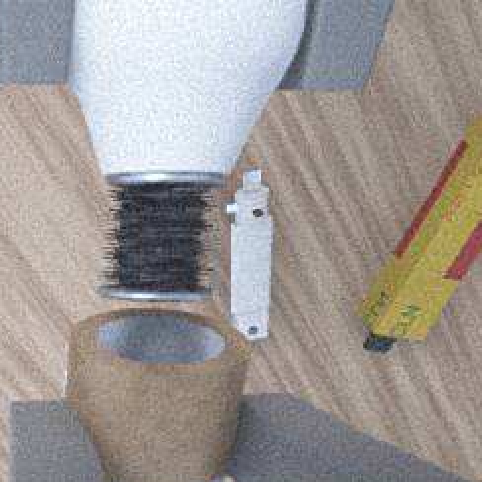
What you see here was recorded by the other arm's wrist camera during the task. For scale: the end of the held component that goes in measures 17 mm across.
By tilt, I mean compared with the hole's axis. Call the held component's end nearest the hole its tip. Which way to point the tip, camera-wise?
Away from the camera.
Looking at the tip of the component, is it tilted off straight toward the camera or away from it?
Toward
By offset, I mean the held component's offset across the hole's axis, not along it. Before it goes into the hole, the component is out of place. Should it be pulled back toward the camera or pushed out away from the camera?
Pulled back
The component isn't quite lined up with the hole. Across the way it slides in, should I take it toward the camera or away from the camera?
toward
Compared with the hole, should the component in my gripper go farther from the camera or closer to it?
It should go closer to the camera.
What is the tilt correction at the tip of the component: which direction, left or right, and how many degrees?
Left, 3°
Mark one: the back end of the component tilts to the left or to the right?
left
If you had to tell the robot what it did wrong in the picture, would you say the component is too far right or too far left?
I'd say it's too far left.
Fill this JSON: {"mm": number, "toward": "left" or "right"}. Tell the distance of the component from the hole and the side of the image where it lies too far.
{"mm": 1.6, "toward": "left"}
